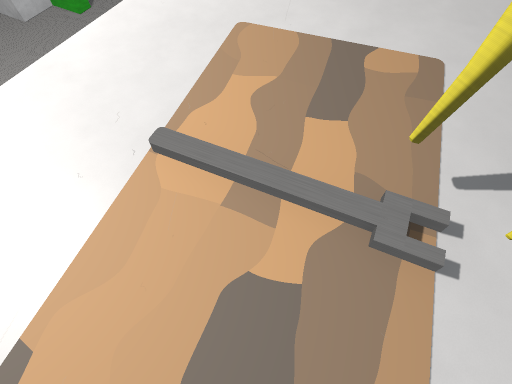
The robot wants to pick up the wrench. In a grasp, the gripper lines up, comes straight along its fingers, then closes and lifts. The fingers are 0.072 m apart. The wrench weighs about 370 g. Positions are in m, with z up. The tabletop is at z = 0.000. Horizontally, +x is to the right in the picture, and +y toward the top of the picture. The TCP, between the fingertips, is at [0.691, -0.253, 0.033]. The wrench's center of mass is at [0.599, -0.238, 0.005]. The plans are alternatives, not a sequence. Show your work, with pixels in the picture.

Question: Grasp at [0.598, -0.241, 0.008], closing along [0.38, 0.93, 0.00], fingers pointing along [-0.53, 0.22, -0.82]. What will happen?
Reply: Open fingertips: [278, 233] and [311, 151]
Their height above the table: 0.008 m
Way in: clear.
The fingers overlap it by 0.008 m from their tips.
Width at the pads: 0.017 m
Once gripped, the pads press on it head-on.
Weight: about 370 g
Center of mass: [296, 188]
The pads can hold that.
Answer: It's held firmly, and lifts cleanly.

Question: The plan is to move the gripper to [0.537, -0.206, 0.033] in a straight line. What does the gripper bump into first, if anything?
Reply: Path of the gripper's tip: [456, 184] to [205, 127]
Height above the table: 0.033 m to 0.033 m
Nothing is in the way.
Answer: Nothing

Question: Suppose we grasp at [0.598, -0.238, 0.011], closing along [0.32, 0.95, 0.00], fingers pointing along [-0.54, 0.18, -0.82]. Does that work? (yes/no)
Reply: Open fingertips: [280, 228] and [307, 145]
Their height above the table: 0.011 m
Way in: clear.
The fingers overlap it by 0.004 m from their tips.
Width at the pads: 0.018 m
Once gripped, the pads press on it about 10° from head-on.
Weight: about 370 g
Center of mass: [296, 188]
The pads can hold that.
Answer: yes
